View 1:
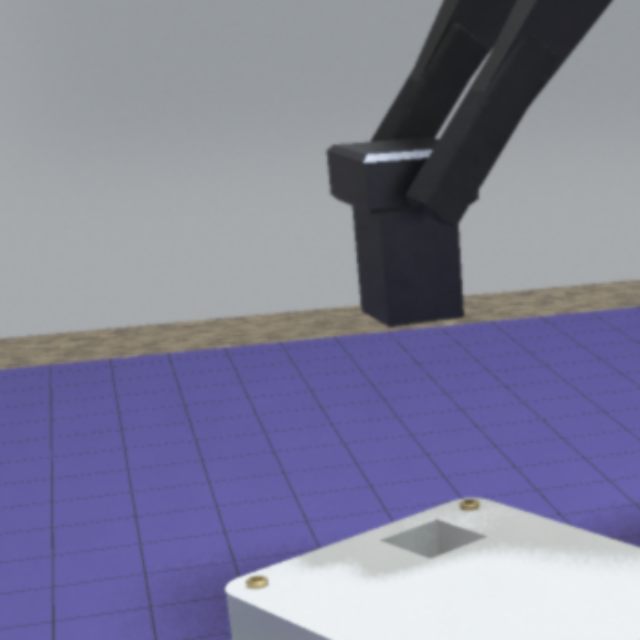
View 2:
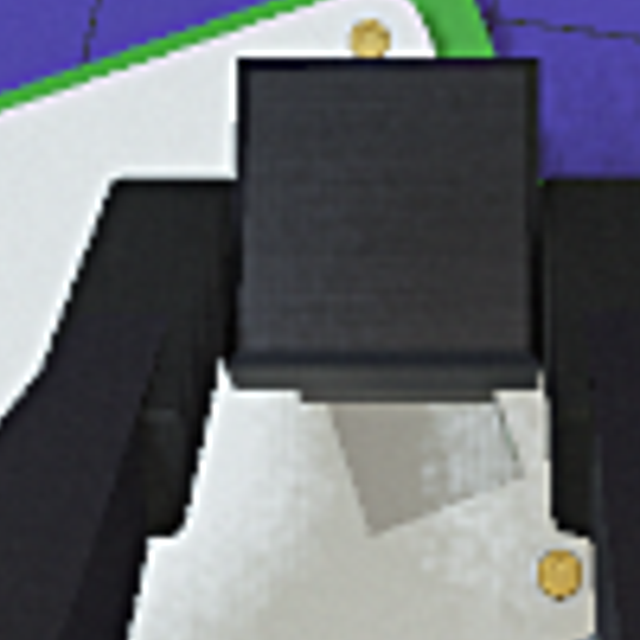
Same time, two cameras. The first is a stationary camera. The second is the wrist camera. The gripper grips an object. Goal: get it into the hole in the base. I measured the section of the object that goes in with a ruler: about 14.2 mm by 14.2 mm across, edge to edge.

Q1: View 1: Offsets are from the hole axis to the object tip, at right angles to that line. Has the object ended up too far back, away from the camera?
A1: No
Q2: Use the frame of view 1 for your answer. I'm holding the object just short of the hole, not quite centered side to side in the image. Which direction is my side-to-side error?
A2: Leftward.
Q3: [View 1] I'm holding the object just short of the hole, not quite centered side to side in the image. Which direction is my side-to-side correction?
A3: Rightward.
